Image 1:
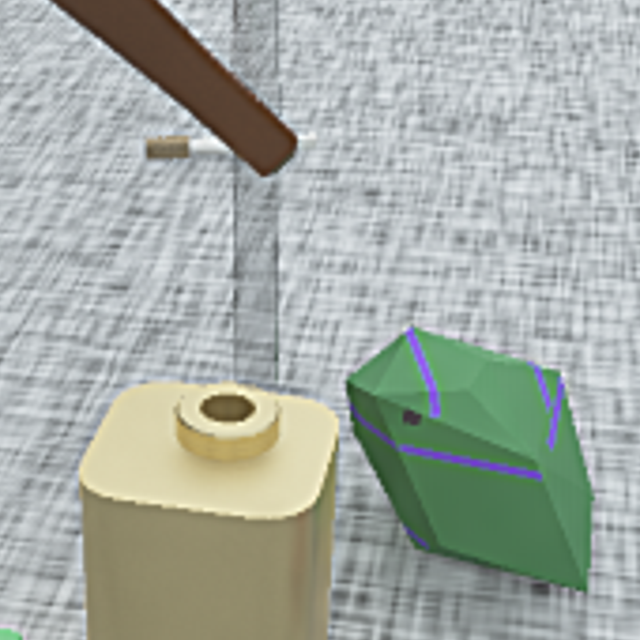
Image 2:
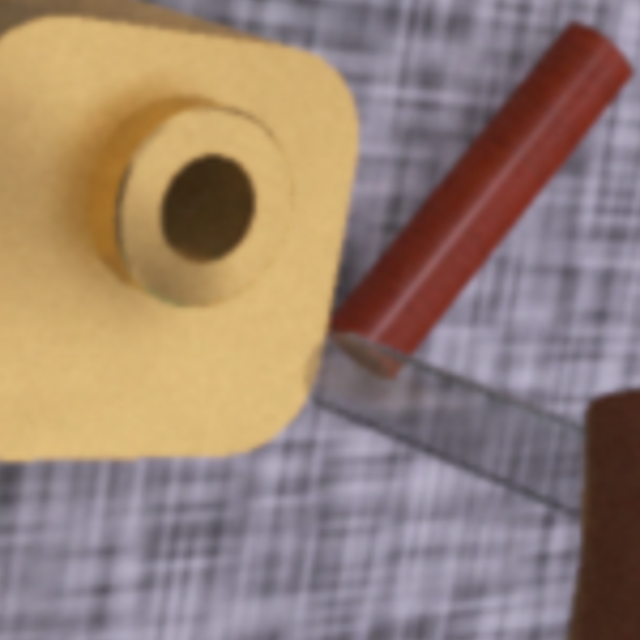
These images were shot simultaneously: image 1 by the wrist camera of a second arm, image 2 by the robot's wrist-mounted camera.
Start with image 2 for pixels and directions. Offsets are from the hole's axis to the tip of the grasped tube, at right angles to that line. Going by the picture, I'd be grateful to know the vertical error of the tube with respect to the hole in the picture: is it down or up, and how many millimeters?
Down, 8.0 mm

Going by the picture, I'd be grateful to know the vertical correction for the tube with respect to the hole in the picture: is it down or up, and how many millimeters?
Up, 8.0 mm

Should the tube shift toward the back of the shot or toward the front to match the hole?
Toward the front

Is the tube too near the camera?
No

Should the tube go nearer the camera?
Yes

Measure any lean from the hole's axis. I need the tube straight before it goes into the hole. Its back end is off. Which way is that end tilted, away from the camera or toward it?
Toward the camera.

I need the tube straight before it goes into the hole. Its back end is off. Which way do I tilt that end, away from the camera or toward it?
Away from the camera.

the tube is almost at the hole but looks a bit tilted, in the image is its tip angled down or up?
its tip is angled down.
